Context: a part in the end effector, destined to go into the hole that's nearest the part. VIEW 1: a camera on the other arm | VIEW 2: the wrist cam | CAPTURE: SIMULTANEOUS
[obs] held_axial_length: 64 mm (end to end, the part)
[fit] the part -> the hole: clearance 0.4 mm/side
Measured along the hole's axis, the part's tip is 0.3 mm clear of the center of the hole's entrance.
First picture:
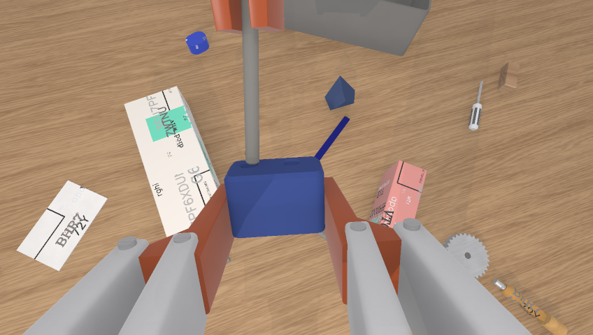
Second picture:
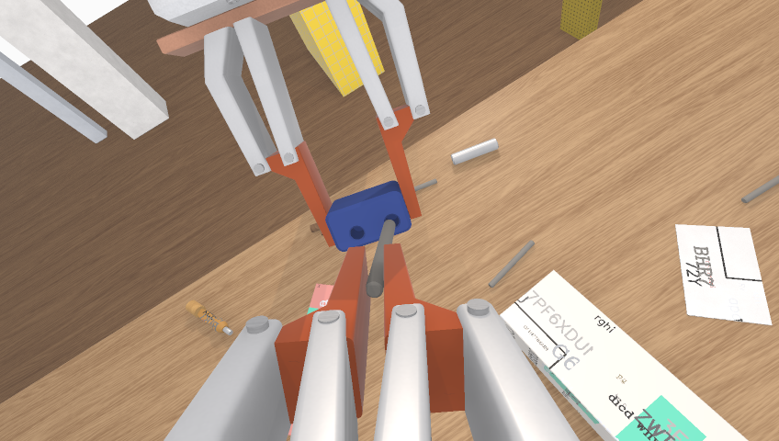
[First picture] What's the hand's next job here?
Tilt the part's back end 5 degrees left, pivoting on its tip. Shift the part 2 mm left and 1 mm towards the camera. Then push it straight in.
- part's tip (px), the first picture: (252, 162)
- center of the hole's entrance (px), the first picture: (248, 164)
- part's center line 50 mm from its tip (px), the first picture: (250, 29)
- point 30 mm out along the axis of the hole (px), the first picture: (239, 89)
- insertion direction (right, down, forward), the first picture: [0.05, 0.93, 0.36]
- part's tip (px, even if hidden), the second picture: (389, 224)
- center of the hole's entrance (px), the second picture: (392, 221)
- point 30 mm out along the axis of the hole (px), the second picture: (393, 244)
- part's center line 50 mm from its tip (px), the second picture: (378, 271)
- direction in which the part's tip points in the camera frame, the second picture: [0.08, -0.31, 0.95]
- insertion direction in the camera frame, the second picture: [-0.02, -0.30, 0.95]
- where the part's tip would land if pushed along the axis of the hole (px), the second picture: (389, 224)
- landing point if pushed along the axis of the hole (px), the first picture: (252, 163)
